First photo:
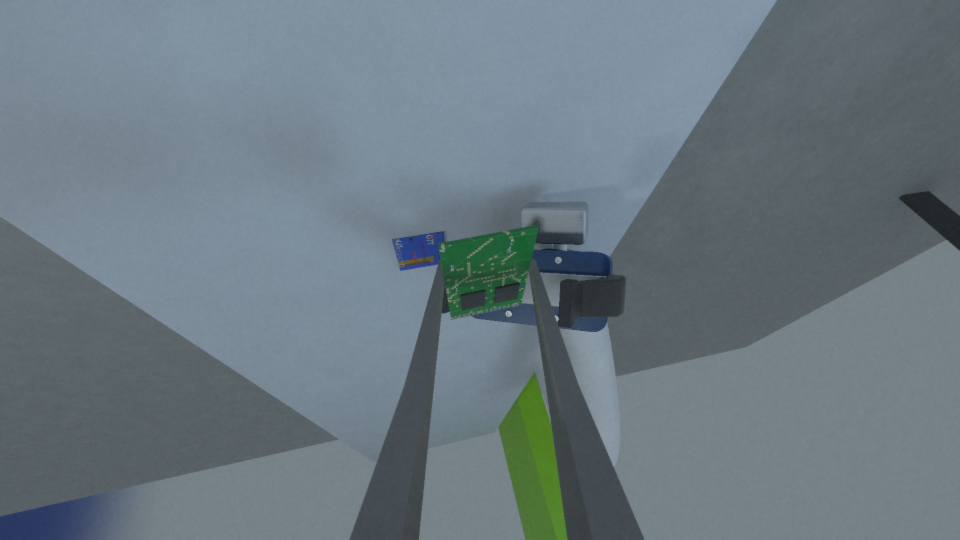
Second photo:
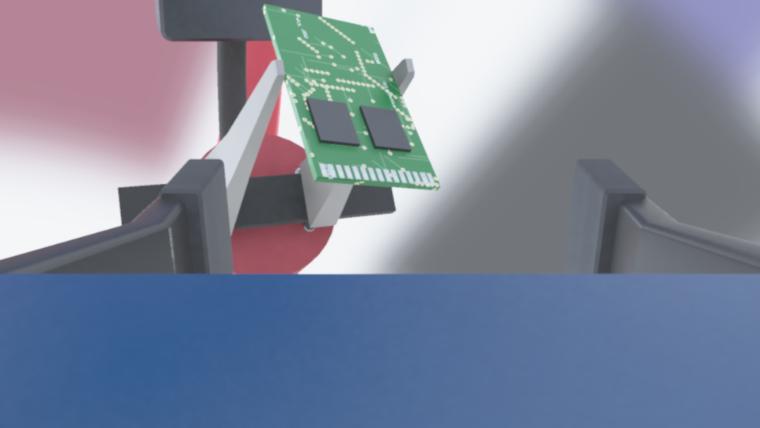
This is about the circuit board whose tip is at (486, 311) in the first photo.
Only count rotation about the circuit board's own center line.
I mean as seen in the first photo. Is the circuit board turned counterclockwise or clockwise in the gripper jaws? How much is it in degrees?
13 degrees counterclockwise
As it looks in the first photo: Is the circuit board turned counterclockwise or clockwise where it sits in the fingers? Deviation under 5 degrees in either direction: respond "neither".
counterclockwise
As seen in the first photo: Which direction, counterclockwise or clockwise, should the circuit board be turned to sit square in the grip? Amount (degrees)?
13 degrees clockwise
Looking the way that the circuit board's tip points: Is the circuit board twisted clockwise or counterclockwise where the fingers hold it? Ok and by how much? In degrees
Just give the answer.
13 degrees counterclockwise
